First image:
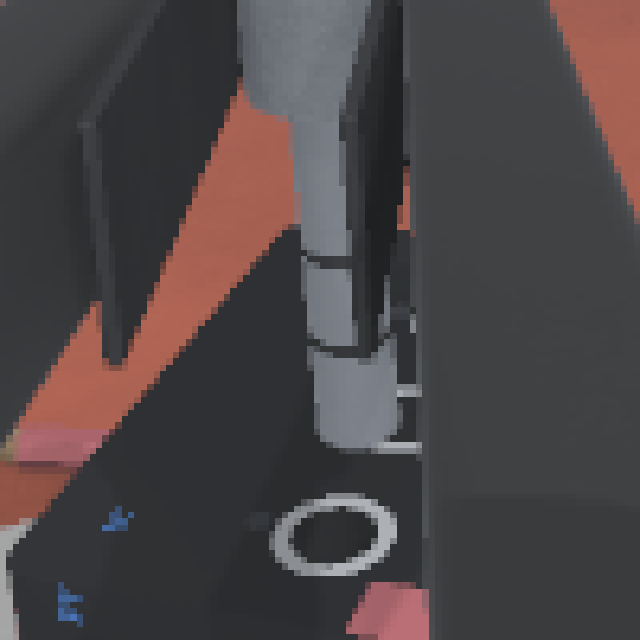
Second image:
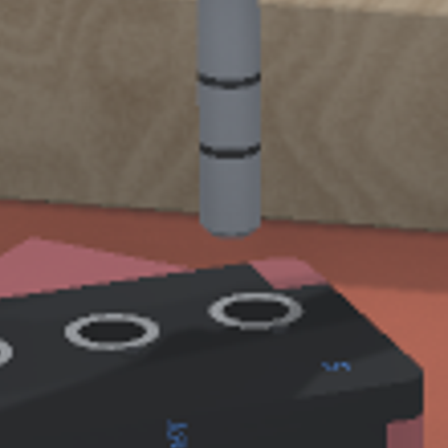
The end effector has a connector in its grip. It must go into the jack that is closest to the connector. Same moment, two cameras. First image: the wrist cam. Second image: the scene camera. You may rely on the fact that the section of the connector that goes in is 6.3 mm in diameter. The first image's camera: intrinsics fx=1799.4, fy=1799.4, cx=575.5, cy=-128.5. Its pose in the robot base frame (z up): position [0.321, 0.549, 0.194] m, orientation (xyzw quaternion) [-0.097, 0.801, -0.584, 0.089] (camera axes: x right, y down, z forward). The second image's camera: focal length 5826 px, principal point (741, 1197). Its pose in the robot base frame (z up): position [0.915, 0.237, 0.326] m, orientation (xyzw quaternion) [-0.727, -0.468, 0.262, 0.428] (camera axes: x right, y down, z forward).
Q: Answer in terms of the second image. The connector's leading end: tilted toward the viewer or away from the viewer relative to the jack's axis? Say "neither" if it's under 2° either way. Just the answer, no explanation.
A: neither
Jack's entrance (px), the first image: (334, 535)
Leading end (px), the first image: (359, 433)
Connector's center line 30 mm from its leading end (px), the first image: (330, 83)
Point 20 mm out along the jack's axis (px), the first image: (316, 312)
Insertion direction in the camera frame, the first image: [0.03, 0.95, 0.30]
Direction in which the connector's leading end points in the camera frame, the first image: [0.03, 0.95, 0.32]
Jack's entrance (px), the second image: (256, 310)
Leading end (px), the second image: (230, 231)
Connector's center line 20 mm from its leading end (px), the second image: (228, 45)
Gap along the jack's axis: 8.4 mm
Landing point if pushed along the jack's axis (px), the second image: (232, 307)
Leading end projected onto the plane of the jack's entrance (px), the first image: (366, 523)
